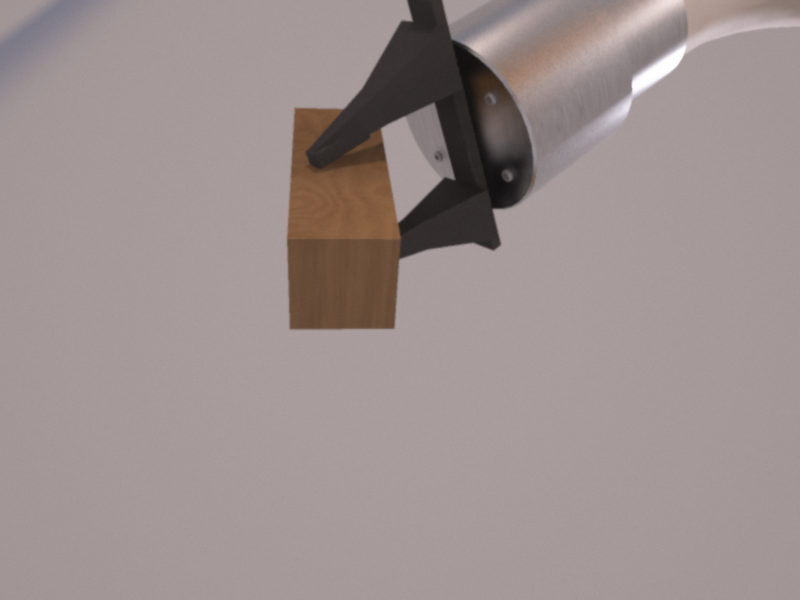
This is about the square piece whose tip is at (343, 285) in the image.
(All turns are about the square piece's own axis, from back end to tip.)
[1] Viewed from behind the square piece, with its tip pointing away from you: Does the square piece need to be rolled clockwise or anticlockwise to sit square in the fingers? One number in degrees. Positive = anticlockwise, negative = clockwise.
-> -19.2
